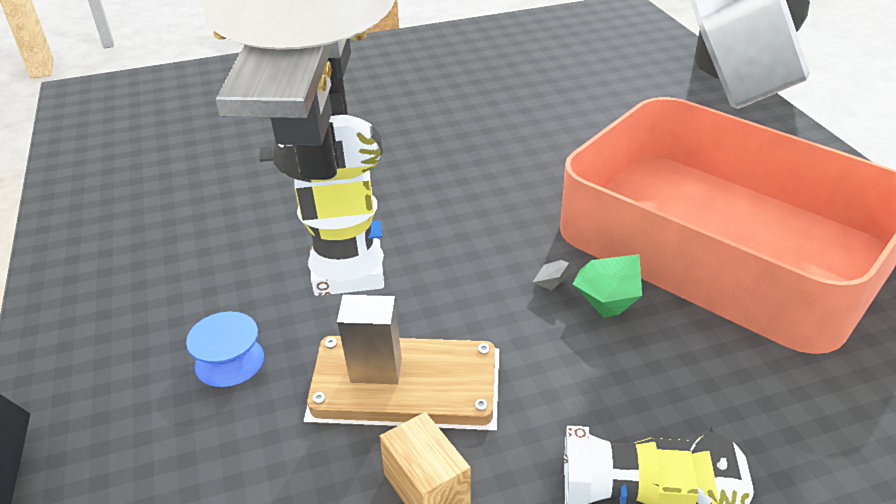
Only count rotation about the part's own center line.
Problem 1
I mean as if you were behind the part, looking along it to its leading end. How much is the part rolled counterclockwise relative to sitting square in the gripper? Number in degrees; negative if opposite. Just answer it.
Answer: +12
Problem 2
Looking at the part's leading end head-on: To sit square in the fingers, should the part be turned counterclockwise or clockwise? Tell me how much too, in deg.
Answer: Counterclockwise, 12°
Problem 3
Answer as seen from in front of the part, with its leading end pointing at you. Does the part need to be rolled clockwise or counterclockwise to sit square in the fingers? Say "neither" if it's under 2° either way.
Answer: Counterclockwise
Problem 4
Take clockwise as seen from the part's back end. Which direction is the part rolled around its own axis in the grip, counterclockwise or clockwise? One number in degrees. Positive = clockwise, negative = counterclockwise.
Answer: -12
